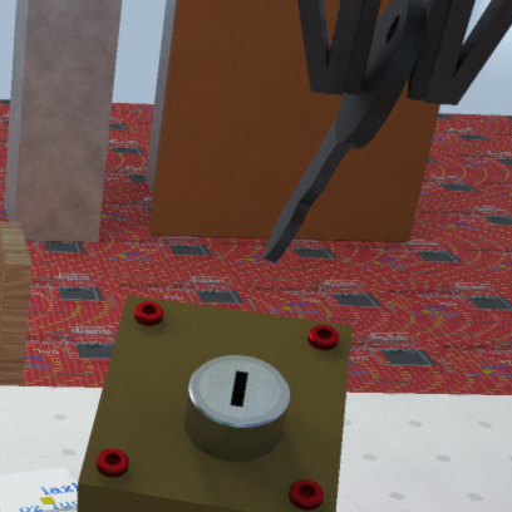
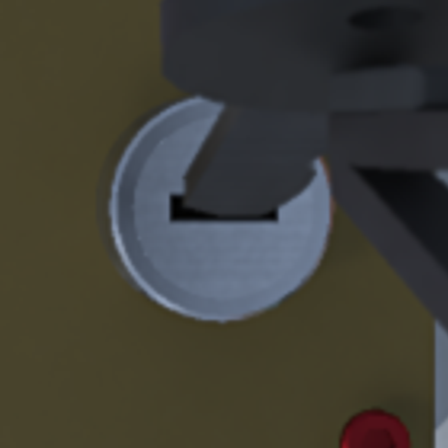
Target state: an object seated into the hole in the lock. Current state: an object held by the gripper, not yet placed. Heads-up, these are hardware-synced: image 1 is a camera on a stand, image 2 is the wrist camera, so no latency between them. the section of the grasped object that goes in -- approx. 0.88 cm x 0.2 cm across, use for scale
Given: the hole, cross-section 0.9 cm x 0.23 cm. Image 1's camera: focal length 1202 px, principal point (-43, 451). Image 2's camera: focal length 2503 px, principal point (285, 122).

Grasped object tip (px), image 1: (270, 255)
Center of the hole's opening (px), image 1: (239, 388)
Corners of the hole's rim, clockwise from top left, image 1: (236, 370), (248, 372), (242, 407), (230, 405)
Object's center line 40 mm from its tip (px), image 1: (388, 57)
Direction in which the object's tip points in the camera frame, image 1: [-0.21, 0.58, 0.79]
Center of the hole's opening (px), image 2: (224, 207)
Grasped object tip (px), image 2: (239, 201)
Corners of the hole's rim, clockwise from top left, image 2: (168, 193), (278, 193), (278, 221), (168, 222)
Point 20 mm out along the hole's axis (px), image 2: (271, 216)
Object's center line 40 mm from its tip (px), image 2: (366, 16)
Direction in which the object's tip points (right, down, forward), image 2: [-0.19, 0.28, 0.94]
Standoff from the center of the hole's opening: 28.8 mm
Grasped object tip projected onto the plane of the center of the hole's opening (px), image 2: (176, 190)
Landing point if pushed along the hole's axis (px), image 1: (249, 375)

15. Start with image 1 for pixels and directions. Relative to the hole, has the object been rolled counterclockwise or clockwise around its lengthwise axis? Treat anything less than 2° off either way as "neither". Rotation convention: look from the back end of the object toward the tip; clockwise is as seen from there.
neither

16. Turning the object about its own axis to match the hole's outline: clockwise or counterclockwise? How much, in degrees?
0°

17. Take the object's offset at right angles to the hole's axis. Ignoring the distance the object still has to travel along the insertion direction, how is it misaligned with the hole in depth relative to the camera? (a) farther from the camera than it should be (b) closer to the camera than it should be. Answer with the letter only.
a

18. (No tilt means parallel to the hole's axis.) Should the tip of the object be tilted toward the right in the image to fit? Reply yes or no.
yes

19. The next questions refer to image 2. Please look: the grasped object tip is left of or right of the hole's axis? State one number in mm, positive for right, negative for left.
-3.9

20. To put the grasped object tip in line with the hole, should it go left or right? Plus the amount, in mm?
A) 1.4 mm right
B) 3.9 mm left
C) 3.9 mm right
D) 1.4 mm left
C
